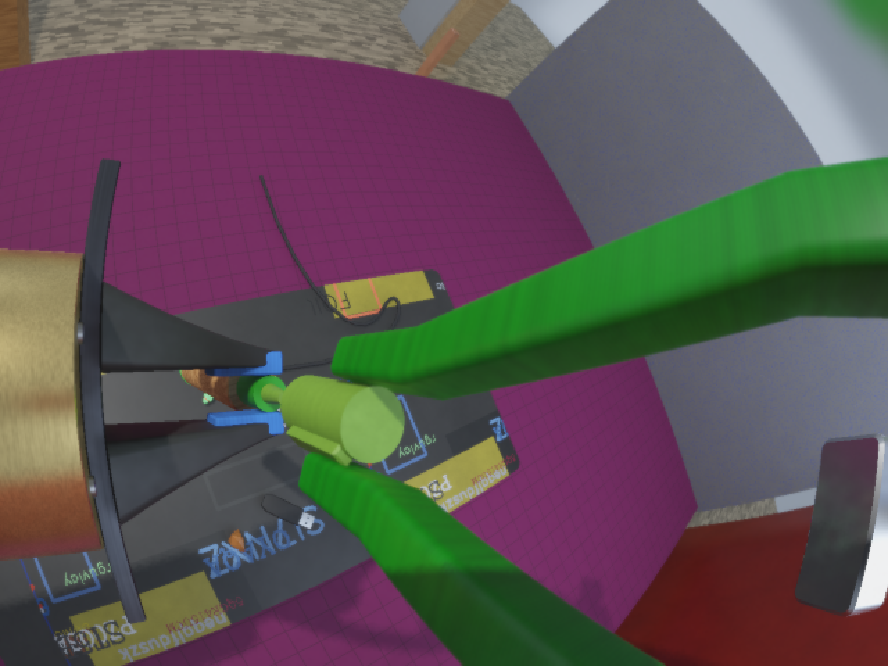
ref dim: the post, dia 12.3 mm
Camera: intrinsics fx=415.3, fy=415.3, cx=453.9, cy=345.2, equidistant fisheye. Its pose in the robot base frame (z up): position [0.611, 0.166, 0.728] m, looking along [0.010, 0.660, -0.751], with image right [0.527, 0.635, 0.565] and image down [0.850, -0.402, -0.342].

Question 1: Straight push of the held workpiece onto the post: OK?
Yes. It's lined up and straight, so guide it straight on.
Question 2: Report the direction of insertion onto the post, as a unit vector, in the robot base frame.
[-0.39, 0.00, -0.92]
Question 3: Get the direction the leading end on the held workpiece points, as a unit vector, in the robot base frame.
[-0.39, 0.00, -0.92]
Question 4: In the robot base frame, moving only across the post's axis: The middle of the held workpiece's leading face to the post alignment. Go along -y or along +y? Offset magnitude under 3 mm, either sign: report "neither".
neither
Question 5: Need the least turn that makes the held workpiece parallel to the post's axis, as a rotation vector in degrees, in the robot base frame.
[0, 0, 0]
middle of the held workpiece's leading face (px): [307, 405]
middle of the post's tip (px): [284, 398]
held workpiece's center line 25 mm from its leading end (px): [363, 422]
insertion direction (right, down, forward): [-0.73, -0.02, 0.69]
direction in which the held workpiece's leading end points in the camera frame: [-0.73, -0.02, 0.69]
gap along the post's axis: 15.5 mm
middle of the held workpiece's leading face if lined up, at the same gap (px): [308, 405]
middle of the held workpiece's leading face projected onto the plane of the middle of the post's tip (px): [283, 398]
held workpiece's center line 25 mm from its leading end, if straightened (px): [363, 422]
